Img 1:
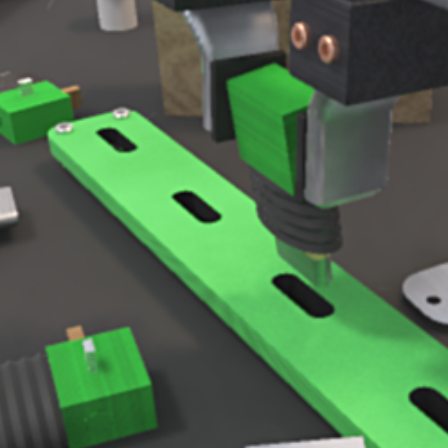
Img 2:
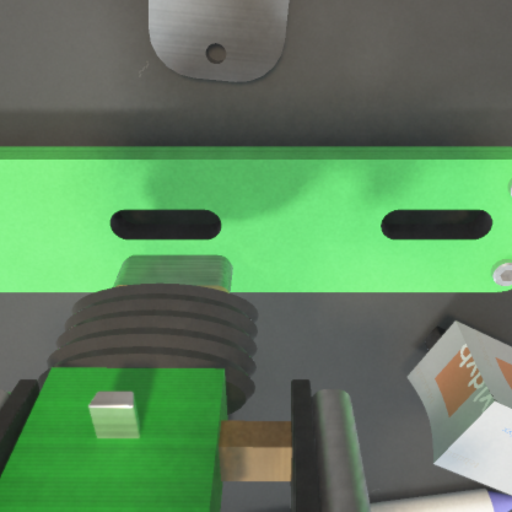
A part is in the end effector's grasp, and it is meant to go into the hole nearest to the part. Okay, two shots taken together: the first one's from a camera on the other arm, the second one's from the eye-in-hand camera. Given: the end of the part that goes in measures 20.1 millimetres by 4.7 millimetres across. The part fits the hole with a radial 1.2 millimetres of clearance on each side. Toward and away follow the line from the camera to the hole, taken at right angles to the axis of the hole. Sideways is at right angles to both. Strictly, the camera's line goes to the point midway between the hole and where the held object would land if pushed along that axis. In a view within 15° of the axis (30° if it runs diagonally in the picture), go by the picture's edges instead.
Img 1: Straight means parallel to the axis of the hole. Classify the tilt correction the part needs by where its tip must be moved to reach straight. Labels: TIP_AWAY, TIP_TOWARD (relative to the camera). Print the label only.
TIP_TOWARD

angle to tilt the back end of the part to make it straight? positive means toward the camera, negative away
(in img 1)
-3.1°

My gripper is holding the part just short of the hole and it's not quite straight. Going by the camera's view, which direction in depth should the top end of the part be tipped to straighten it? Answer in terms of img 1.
Away from the camera

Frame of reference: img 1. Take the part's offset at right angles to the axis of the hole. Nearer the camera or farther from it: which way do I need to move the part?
Farther from it.

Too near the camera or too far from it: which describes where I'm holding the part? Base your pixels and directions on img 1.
Too near the camera.

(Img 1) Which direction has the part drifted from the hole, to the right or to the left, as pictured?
It has drifted to the right.

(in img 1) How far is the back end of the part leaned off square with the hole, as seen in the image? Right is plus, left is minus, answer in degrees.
-5.1°

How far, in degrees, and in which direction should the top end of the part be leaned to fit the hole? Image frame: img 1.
5.1° to the right
